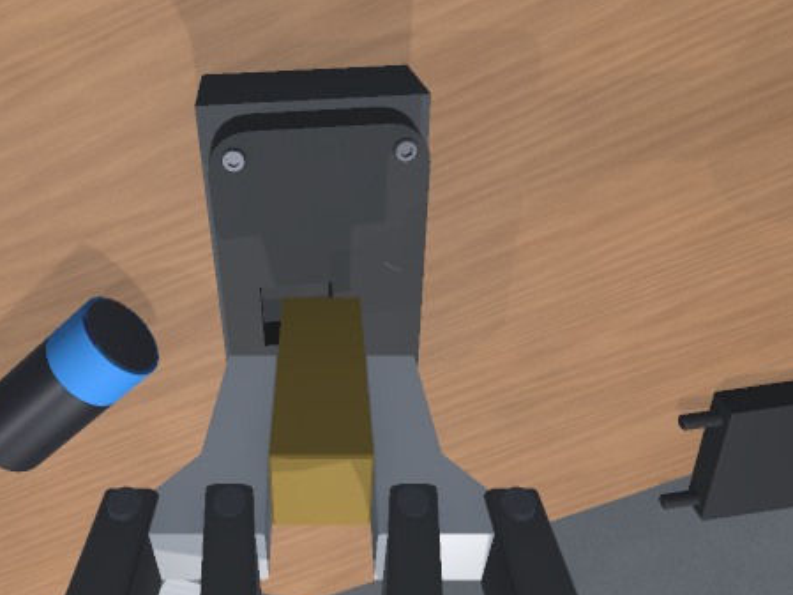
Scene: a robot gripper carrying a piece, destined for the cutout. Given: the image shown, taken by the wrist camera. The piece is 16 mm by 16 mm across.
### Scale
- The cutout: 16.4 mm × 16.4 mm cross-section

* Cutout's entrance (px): (297, 314)
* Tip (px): (321, 328)
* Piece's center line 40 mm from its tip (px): (321, 473)
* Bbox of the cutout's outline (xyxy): [259, 282, 333, 345]
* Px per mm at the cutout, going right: 4.3
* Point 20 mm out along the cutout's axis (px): (303, 370)
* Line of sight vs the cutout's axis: 35°
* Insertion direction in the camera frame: [-0.09, -0.51, 0.86]
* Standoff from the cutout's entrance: 11.8 mm
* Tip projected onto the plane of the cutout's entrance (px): (316, 298)
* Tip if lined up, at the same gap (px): (301, 345)
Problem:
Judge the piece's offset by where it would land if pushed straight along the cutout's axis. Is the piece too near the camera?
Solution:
Yes
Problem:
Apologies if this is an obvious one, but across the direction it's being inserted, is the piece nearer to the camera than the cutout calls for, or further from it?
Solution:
nearer
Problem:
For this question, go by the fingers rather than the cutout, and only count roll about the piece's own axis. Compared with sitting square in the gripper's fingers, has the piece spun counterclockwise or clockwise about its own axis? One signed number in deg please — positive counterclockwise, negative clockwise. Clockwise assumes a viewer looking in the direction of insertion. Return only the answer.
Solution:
0
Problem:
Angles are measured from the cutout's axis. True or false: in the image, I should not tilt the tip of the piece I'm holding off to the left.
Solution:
False
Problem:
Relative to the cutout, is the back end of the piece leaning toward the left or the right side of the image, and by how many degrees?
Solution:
Toward the left side, 5 degrees
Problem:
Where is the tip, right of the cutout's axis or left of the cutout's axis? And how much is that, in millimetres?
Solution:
Right, 4.9 mm
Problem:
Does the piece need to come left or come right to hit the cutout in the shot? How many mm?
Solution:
Left, 4.9 mm
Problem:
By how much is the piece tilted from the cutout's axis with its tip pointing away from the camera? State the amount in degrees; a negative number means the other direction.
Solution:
+1
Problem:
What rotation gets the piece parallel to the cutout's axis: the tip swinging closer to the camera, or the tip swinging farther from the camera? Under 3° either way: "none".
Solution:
none
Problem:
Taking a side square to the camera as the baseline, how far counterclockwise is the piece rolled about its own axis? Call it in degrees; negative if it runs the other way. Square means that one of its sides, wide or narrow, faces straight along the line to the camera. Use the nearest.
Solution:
0
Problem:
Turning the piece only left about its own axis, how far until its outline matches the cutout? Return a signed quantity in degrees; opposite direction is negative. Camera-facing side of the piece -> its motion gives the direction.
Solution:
+1
